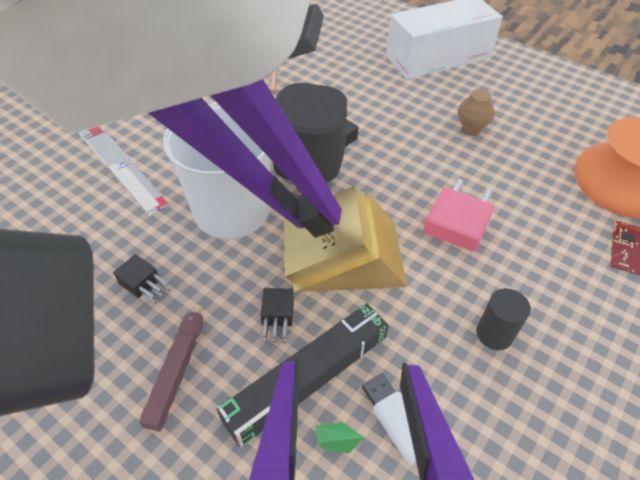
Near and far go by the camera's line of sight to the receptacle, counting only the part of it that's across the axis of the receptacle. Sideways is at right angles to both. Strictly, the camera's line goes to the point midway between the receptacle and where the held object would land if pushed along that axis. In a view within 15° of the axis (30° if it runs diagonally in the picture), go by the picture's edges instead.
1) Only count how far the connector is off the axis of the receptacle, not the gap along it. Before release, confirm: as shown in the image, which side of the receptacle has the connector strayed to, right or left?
Right

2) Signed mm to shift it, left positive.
3.9 mm

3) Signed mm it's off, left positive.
-3.9 mm

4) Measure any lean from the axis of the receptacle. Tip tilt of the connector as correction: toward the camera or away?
As correction, the tip should be tilted 5° toward the camera.

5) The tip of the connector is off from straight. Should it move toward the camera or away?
toward

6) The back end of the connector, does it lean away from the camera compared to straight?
No

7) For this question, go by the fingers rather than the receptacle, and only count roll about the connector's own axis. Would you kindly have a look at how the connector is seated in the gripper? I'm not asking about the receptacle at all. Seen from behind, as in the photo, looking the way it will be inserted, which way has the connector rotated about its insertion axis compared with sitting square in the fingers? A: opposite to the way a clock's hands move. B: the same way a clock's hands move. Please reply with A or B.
A

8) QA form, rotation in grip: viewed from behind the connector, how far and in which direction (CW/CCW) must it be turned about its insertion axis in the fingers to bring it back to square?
16° CW
